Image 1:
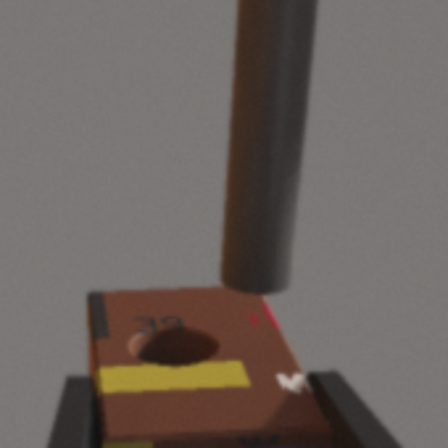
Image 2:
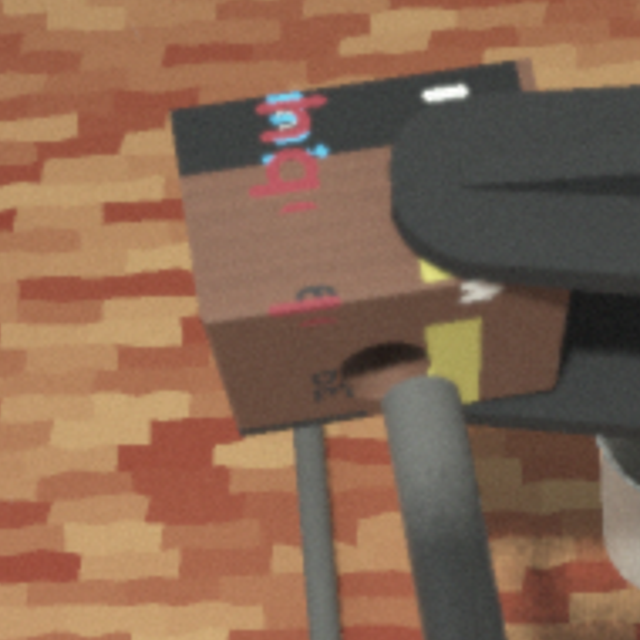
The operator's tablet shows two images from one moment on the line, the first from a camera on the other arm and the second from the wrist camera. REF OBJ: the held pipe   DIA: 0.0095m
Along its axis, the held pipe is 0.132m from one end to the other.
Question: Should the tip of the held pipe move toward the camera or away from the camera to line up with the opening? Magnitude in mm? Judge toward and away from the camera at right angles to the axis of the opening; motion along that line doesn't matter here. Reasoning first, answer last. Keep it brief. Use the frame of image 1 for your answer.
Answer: Image 1: tip at (255, 280), opening at (173, 345)
Image 2: tip at (420, 399), opening at (385, 371)
Let g be the gap along the axis, d the offset away from image 1's camera, and s the offset to the right in image 1
s ≈ 10.8 mm
In image 1 it looks 8.8 mm out along the axis: 0.89 g + 0.45 d - 0.02 s = 8.8
In image 2 it looks 3.5 mm across the axis (right is positive): -0.98 d + 0.22 s = 3.5
Solving: g = 10.7 mm, d = -1.1 mm
Answer: away, 1.1 mm

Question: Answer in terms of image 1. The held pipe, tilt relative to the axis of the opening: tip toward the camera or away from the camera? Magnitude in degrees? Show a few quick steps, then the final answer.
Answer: Tip at (255, 280)
30 mm back along its center line: (273, 51)
If it were straight, that would be at (266, 51)
The difference has a component of 0.3 px away from the camera
At about 1.47 px/mm, that's 0.3 / 1.47 = 0.2 mm
Its rear end leans asin(0.2 / 30) = 0° that way
Answer: 0°

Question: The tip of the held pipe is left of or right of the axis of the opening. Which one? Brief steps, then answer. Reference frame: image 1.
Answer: Tip at (255, 280), opening at (173, 345)
Gap along the axis ≈ 10.7 mm
Pushed straight in, it lands at (252, 352)
Its miss has a component of 78.4 px right
Scale that way ≈ 7.24 px/mm
Offset = 78.4 / 7.24 = 10.8 mm
Answer: right

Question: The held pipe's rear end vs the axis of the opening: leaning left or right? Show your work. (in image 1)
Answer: Tip at (255, 280)
30 mm back along its center line: (273, 51)
If it were straight, that would be at (266, 51)
The difference has a component of 7.9 px right
At about 8.34 px/mm, that's 7.9 / 8.34 = 0.9 mm
Its rear end leans asin(0.9 / 30) = 2° that way, so its tip points left
Answer: right

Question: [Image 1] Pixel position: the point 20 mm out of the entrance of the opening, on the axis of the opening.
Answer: (175, 209)

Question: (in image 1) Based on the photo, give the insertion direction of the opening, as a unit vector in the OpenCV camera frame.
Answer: [0.01, 0.92, 0.40]

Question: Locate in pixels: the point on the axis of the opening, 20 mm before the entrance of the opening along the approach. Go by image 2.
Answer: (411, 513)

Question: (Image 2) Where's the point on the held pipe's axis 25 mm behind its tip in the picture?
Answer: (456, 591)

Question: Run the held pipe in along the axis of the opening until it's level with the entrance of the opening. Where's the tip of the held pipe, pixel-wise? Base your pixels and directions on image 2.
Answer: (405, 320)
